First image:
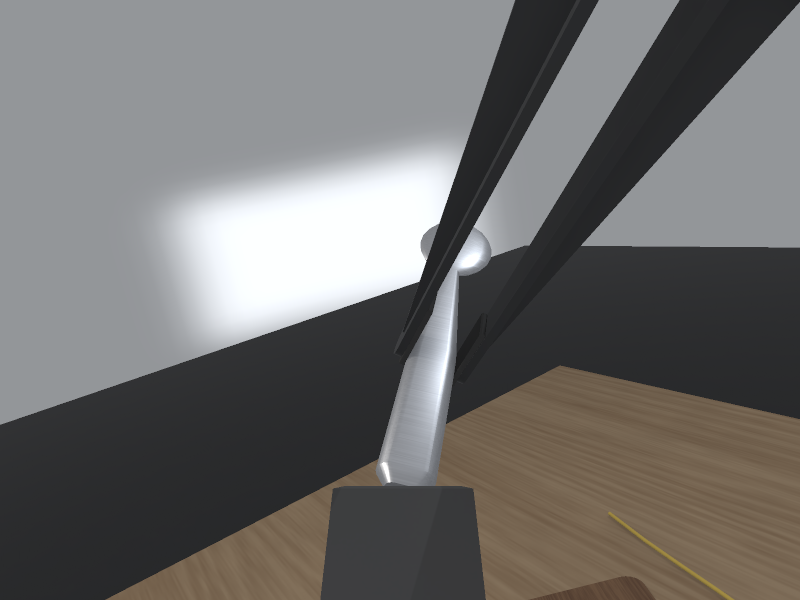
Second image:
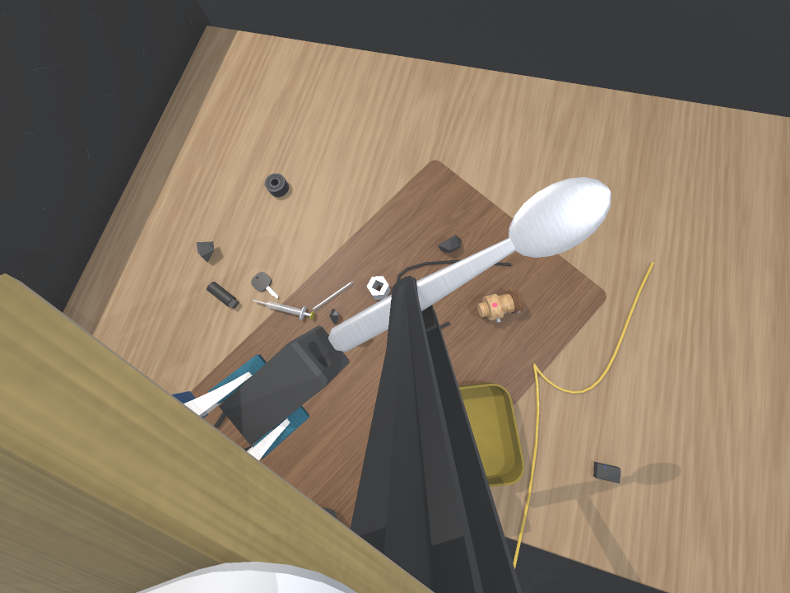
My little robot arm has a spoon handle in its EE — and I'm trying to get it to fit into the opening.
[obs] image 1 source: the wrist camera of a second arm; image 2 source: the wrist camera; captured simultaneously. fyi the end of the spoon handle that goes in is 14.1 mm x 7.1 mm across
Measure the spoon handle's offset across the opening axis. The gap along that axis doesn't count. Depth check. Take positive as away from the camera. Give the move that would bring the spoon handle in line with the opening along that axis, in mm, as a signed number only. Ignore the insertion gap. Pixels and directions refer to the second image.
-4

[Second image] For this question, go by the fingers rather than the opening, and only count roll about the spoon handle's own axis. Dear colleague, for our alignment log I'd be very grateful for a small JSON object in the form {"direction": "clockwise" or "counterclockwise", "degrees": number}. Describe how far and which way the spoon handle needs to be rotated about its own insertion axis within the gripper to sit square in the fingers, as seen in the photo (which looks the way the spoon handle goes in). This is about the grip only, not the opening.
{"direction": "counterclockwise", "degrees": 14}

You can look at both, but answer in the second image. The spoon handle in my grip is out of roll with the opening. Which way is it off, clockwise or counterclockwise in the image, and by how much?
Counterclockwise, by 8°.

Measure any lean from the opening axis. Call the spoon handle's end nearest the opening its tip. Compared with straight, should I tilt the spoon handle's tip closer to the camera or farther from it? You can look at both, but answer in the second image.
Farther from the camera.

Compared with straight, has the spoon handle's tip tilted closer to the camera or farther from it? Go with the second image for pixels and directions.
Closer to the camera.

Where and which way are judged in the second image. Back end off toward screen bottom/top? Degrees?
Toward screen bottom, 10°

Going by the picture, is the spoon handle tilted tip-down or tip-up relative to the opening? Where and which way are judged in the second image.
tip-up
